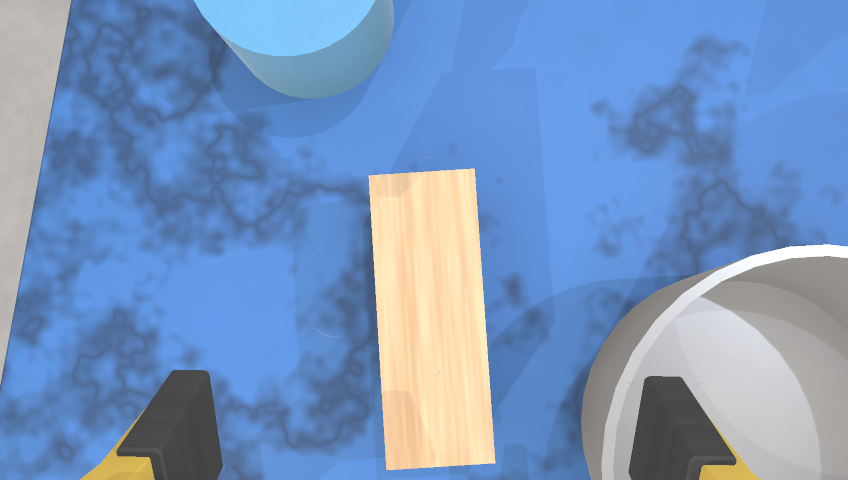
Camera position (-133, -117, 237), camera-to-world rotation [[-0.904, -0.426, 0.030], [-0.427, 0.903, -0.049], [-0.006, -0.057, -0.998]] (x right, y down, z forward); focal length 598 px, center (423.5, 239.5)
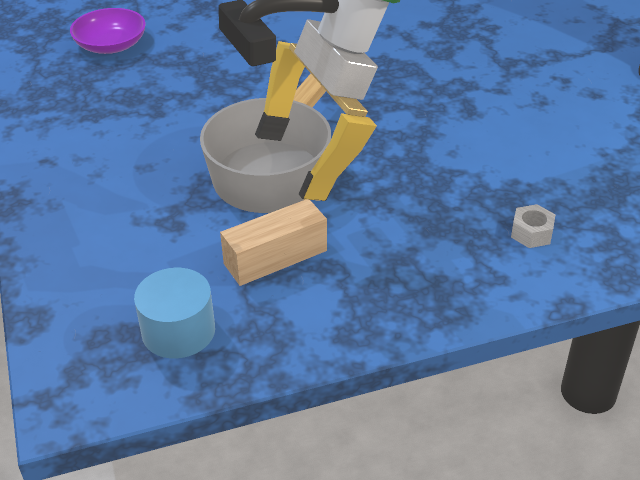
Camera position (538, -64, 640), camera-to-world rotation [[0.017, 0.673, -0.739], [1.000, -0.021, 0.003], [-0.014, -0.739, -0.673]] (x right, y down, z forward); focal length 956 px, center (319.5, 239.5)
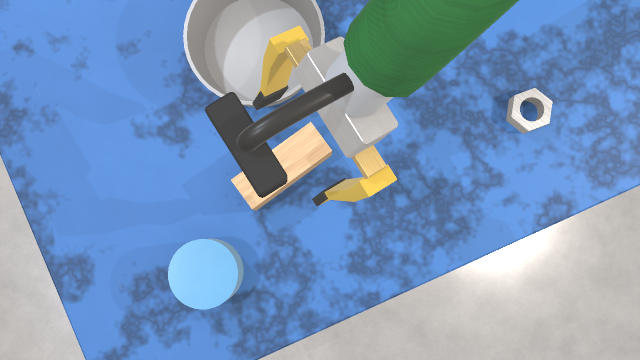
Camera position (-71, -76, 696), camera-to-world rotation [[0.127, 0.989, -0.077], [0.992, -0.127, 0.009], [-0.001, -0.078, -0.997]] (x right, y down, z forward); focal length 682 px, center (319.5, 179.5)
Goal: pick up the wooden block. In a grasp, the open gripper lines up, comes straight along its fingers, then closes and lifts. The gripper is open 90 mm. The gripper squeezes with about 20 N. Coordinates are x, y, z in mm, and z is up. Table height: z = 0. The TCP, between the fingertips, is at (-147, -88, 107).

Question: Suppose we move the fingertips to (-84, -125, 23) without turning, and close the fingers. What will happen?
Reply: A finger hits the wooden block on the way in.

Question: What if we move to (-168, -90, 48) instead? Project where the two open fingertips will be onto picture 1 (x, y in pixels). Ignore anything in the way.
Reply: (347, 396) and (635, 400)

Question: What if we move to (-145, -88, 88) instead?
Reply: (238, 399) and (602, 404)

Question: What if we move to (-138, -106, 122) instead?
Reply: (188, 331) and (659, 337)

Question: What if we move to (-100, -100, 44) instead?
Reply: (171, 275) and (449, 278)

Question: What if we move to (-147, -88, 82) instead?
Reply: (250, 397) and (601, 401)

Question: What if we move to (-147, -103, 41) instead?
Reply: (308, 328) and (584, 331)
